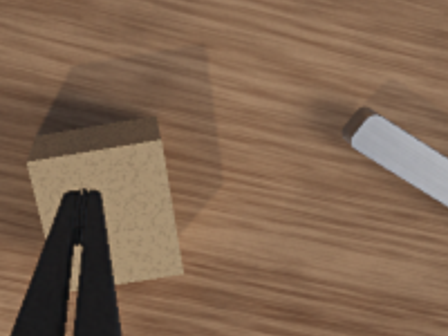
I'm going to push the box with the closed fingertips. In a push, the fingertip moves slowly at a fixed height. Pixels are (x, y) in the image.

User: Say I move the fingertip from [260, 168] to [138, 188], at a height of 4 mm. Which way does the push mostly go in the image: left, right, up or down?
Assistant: left

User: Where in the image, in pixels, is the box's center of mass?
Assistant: [108, 203]

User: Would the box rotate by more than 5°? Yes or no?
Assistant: No
